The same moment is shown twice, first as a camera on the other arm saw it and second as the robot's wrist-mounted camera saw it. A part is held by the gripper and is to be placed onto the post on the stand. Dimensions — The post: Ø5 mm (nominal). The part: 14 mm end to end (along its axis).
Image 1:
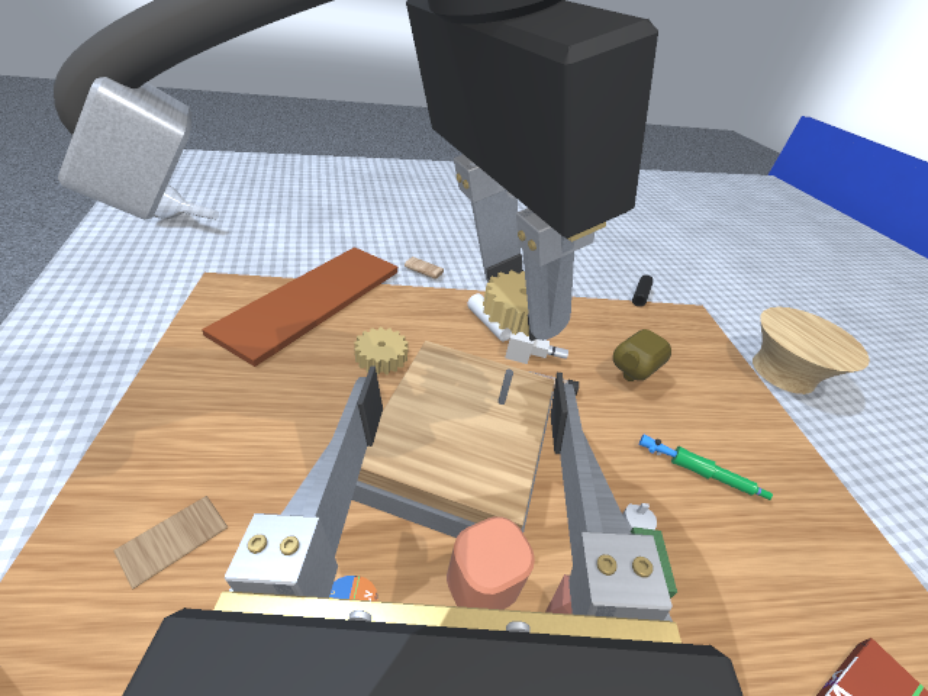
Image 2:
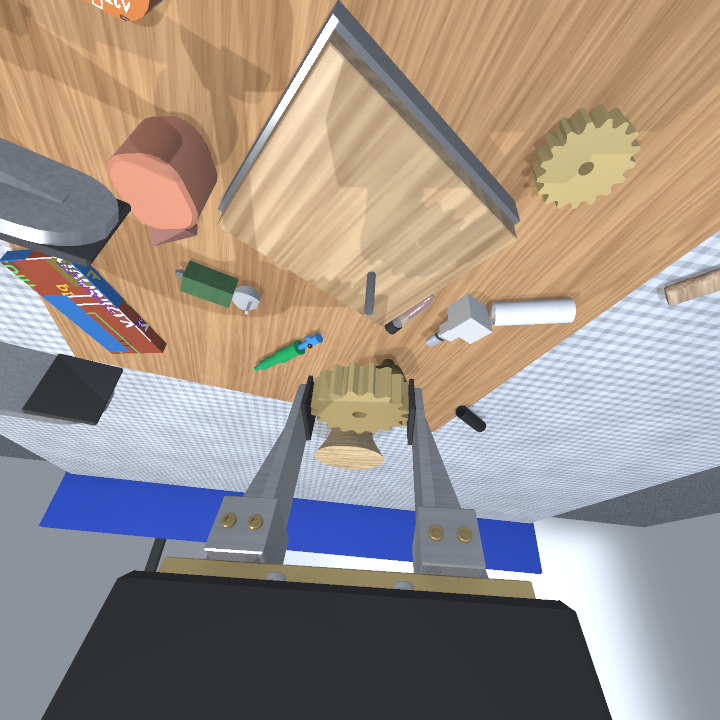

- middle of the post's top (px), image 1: (509, 371)
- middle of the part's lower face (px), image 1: (520, 312)
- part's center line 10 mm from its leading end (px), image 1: (524, 297)
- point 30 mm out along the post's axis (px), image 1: (519, 335)
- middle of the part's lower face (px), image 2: (361, 387)
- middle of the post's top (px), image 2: (368, 311)
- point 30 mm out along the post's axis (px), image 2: (365, 358)
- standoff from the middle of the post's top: 49.0 mm
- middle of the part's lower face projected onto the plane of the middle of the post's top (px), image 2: (367, 306)
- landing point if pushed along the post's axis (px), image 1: (503, 374)

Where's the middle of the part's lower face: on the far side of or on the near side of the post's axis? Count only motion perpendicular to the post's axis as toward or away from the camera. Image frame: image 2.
near side

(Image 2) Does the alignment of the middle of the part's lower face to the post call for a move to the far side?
yes

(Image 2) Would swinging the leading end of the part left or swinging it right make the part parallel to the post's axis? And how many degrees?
0 deg
